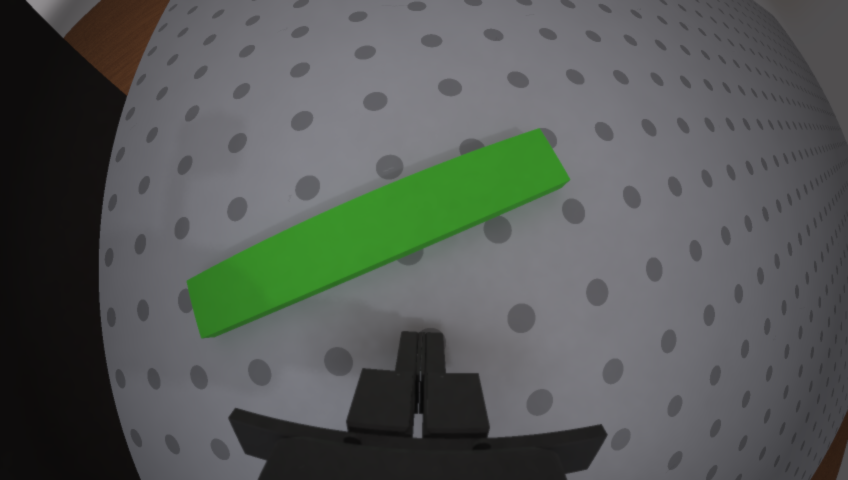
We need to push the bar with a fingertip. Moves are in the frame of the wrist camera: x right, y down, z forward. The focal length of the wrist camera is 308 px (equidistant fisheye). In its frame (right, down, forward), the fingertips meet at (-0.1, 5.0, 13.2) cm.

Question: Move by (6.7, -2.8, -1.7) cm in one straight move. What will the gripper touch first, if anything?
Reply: Nothing

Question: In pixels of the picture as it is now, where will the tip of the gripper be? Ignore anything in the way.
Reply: (581, 291)

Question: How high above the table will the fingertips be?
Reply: 2.9 cm

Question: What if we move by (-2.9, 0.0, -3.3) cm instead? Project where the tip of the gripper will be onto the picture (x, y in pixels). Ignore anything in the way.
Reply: (338, 380)

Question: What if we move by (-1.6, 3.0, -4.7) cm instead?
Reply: (374, 469)
